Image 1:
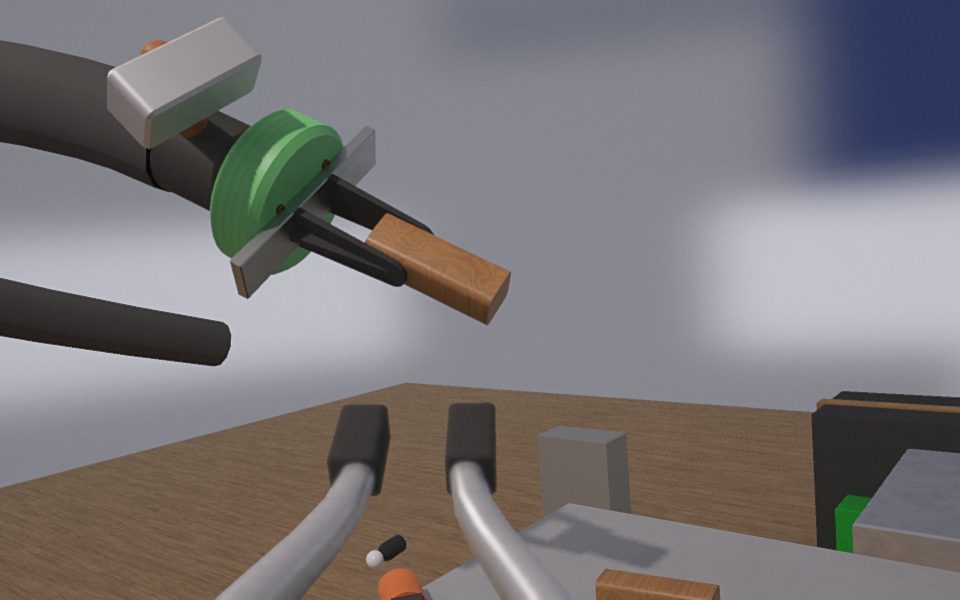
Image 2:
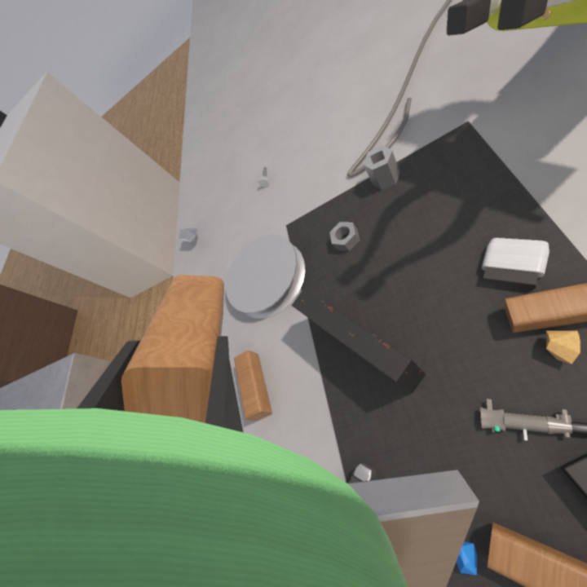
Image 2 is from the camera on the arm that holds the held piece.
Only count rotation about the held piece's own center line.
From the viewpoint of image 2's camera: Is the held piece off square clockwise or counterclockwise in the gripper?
clockwise
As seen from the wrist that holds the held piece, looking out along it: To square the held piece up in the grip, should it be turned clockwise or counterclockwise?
counterclockwise
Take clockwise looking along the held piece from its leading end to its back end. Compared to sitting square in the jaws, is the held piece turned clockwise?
no
